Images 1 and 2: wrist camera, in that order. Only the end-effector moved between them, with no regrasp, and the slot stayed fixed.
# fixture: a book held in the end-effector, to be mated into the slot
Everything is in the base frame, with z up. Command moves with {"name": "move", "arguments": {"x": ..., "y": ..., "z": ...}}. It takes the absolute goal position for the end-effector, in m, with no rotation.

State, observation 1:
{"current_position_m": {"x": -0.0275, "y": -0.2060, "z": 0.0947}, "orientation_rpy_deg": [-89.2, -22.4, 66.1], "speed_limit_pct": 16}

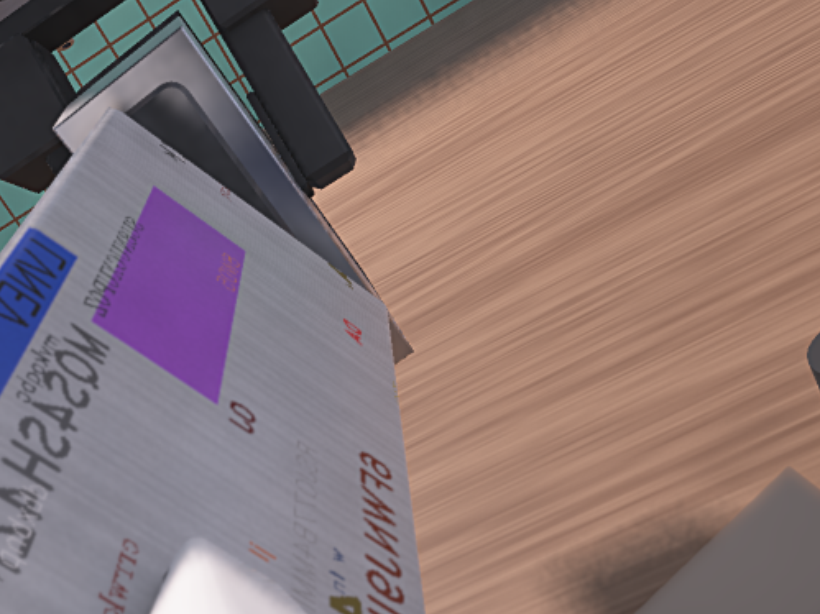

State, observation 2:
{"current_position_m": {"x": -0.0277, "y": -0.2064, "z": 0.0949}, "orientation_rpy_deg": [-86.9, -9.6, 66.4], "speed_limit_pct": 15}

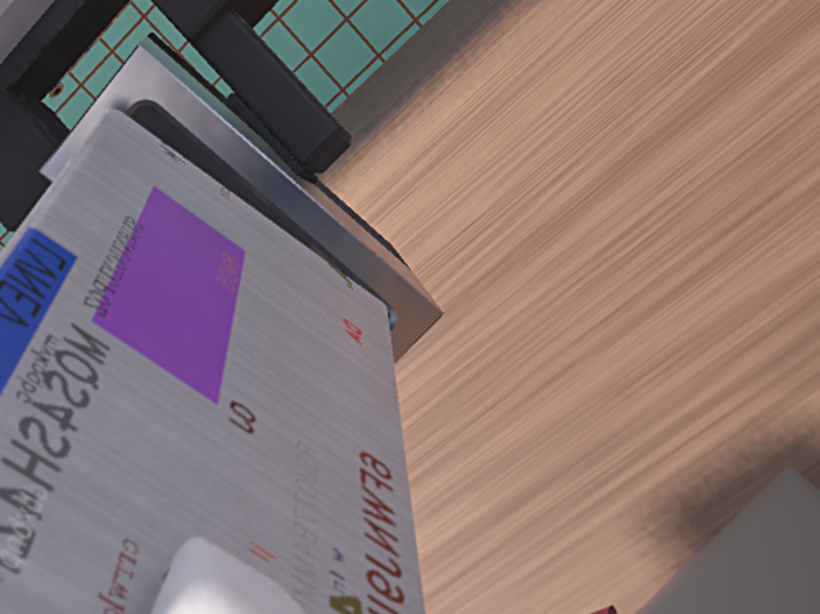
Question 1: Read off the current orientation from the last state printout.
[-86.9, -9.6, 66.4]

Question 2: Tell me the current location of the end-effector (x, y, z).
{"x": -0.0277, "y": -0.2064, "z": 0.0949}
